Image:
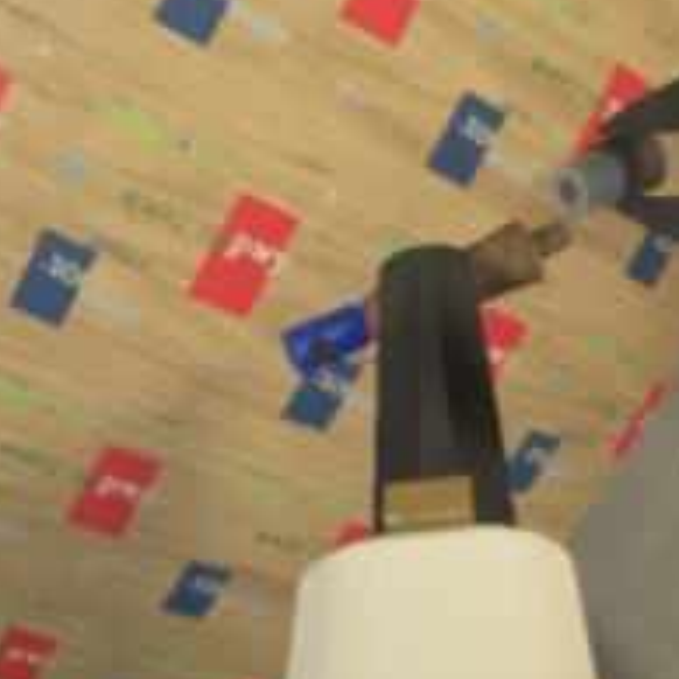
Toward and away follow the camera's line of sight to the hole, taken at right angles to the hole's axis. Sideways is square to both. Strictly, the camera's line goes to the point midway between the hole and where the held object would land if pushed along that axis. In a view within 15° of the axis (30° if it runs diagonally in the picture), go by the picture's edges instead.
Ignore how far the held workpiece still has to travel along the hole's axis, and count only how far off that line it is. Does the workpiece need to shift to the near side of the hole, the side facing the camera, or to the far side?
near
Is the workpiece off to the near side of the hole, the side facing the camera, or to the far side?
far
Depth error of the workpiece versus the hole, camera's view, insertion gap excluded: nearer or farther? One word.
farther
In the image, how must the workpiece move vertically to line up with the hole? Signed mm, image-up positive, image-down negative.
+10 mm
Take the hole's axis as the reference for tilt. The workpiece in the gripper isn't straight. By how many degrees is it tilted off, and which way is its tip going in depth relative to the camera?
5°, tip toward the camera
